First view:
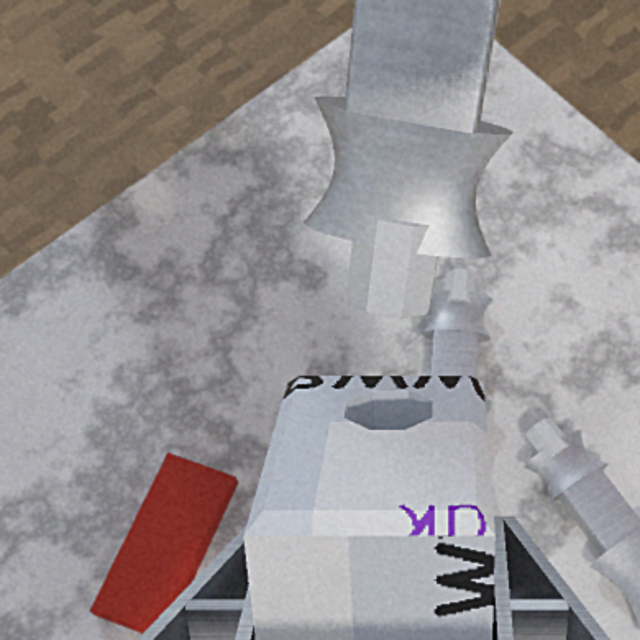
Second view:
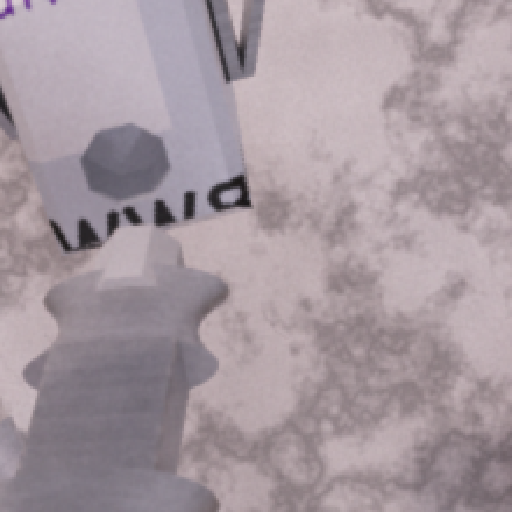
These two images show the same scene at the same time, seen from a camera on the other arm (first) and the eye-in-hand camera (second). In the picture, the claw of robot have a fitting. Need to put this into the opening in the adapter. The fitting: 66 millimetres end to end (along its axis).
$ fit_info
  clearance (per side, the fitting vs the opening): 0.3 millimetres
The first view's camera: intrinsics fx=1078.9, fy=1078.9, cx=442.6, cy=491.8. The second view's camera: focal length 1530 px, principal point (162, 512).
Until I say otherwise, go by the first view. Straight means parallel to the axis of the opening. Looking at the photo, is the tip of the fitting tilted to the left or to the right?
To the left.
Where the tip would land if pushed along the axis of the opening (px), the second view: (141, 213)
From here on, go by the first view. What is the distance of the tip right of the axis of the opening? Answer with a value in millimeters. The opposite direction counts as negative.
0.3
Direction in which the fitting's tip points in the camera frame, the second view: [0.11, -0.68, 0.72]
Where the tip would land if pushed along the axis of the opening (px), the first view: (391, 383)
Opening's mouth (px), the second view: (125, 164)
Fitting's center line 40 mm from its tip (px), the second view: (93, 495)
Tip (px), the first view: (388, 302)
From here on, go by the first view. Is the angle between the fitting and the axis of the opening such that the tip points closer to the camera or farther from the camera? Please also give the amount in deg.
0 degrees
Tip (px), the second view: (143, 258)
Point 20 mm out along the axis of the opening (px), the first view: (384, 236)
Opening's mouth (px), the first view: (389, 409)
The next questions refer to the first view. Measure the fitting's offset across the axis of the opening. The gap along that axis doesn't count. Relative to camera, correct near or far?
Near
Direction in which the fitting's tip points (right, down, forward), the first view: [-0.15, 0.85, 0.50]
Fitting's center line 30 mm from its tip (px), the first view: (426, 19)
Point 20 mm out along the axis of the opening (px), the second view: (128, 255)
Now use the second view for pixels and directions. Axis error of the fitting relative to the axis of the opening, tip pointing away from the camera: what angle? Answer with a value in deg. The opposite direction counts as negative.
-2
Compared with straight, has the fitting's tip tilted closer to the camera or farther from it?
Closer to the camera.
